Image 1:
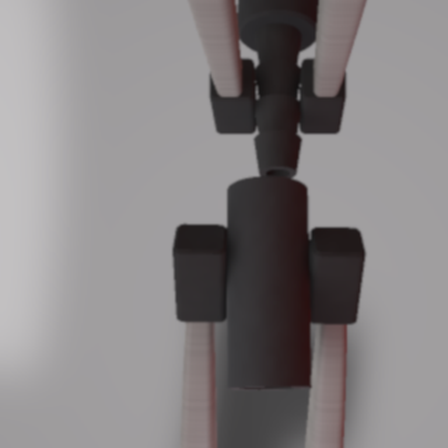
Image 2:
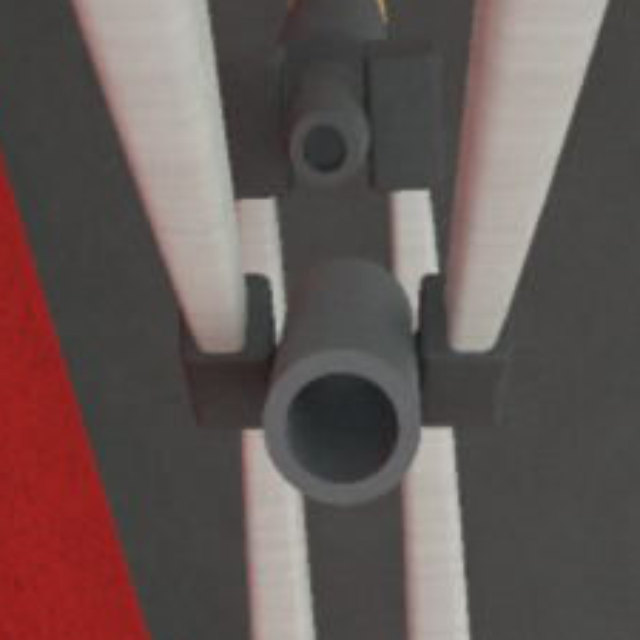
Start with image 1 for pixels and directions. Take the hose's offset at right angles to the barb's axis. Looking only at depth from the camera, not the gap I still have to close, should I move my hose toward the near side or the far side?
Toward the far side.
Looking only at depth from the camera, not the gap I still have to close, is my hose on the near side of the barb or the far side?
It's on the near side.
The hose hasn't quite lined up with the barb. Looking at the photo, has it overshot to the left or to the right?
It has overshot to the left.
